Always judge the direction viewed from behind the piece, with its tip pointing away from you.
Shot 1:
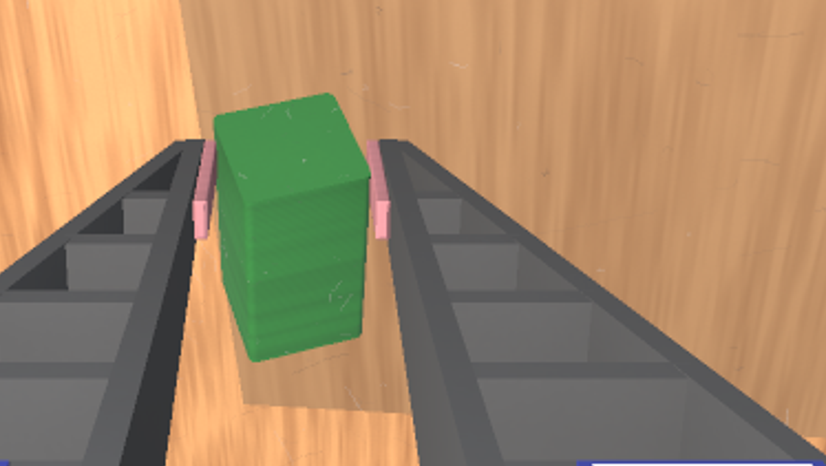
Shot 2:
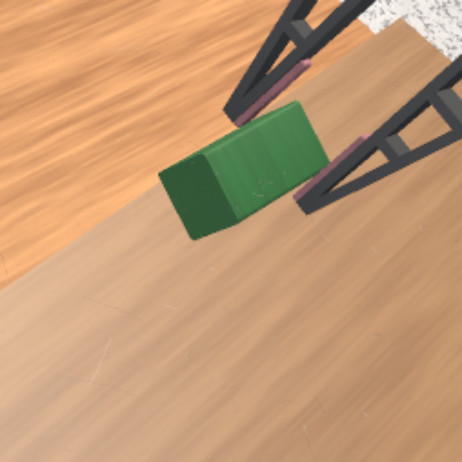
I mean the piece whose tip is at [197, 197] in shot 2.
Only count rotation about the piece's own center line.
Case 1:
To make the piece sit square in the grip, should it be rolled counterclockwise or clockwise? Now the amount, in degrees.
17° clockwise
